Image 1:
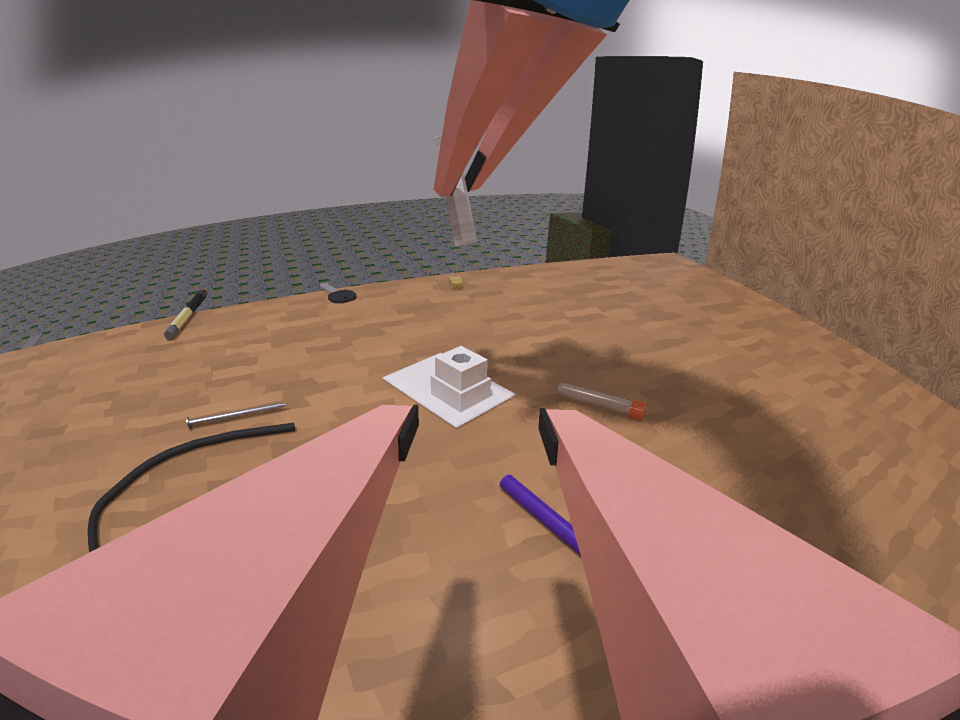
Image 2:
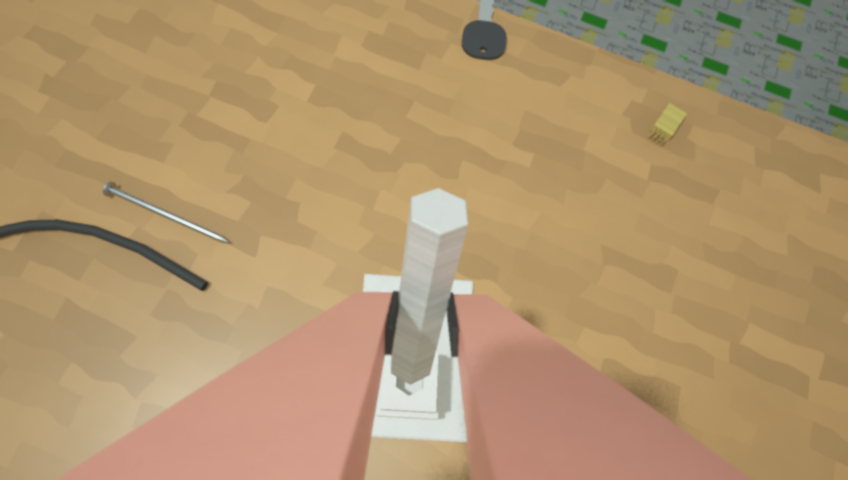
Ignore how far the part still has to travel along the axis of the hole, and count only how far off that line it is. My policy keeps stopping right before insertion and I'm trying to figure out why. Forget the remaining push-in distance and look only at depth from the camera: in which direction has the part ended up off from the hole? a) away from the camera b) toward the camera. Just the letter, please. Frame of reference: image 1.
b
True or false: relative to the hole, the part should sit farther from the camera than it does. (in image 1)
True
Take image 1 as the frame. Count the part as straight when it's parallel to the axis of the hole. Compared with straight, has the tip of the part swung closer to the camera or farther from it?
closer
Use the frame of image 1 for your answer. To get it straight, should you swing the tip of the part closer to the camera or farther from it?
farther
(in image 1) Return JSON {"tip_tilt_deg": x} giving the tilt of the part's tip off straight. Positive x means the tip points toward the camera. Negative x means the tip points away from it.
{"tip_tilt_deg": 17}
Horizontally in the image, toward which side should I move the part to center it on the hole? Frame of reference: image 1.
The left.
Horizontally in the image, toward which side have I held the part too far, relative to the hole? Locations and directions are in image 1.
The right.
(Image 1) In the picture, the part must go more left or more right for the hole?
More left
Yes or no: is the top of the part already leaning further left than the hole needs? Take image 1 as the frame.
yes
